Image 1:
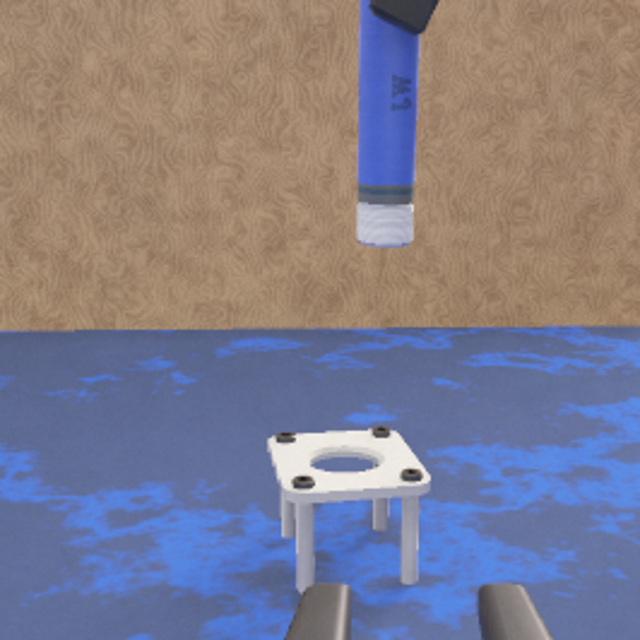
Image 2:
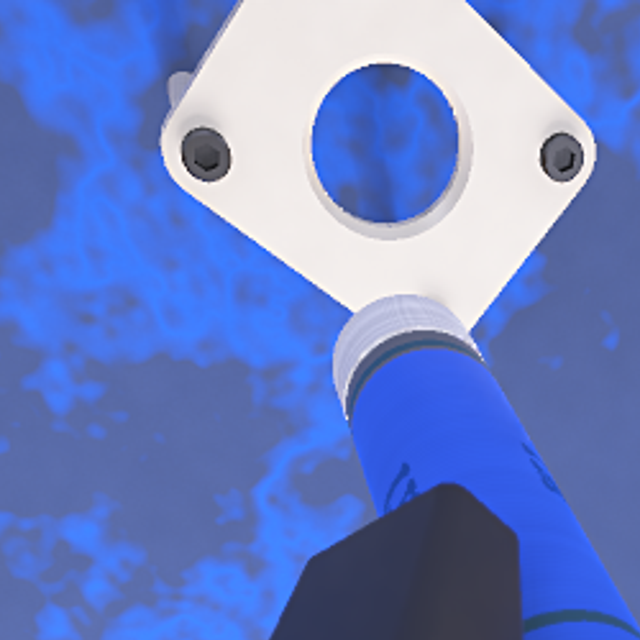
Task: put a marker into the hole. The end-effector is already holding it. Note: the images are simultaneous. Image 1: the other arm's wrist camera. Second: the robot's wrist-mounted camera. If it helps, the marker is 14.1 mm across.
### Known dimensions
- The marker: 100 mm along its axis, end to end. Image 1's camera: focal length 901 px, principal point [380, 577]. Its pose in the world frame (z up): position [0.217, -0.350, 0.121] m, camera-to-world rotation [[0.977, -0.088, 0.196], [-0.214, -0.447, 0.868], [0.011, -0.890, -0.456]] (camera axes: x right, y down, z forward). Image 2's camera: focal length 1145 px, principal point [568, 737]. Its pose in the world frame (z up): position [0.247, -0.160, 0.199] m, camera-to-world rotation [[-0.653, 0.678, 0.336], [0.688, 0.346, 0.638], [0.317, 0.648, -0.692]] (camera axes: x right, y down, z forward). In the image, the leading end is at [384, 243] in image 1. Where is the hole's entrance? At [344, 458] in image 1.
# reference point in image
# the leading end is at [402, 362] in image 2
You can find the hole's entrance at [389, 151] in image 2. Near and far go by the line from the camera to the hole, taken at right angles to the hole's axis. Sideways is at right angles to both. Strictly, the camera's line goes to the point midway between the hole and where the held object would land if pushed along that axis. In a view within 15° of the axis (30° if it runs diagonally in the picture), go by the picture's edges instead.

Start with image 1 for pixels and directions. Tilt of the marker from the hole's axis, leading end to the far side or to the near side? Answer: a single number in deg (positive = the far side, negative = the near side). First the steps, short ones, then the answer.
If it were straight, the marker would be seen about 83° from end-on
It's seen about 80° from end-on
Its tail end leans 83 - 80 = 3° to the near side, so its leading end points to the far side
So: 3
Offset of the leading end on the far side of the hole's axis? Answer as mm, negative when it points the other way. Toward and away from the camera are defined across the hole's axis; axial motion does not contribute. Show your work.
Image 1: leading end at [384, 243], hole at [344, 458]
Image 2: leading end at [402, 362], hole at [389, 151]
Let g be the gap along the axis, d the offset away from image 1's camera, and s the offset to the right in image 1
s ≈ 10.6 mm
In image 1 it looks 54.6 mm out along the axis: 0.94 g + 0.34 d - 0.01 s = 54.6
In image 2 it looks 15.1 mm out along the axis: 0.32 g + 0.95 d + 0.05 s = 15.1
Solving: g = 60.0 mm, d = -4.9 mm
So: -4.9
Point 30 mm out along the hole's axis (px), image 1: [344, 355]
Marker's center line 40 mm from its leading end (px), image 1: [388, 63]
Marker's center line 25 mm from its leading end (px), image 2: [456, 481]
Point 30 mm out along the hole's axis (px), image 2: [442, 226]
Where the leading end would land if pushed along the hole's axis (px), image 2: [307, 175]
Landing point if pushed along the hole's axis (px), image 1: [381, 464]
